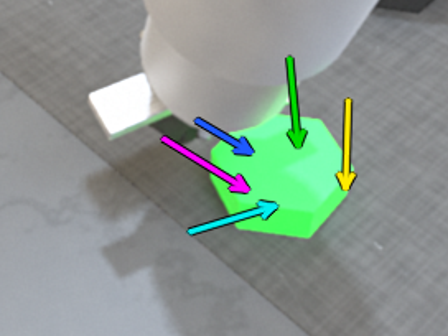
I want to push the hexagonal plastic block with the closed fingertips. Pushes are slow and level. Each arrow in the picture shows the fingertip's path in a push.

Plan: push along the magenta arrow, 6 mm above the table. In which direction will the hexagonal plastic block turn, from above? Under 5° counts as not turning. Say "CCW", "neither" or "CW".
CCW
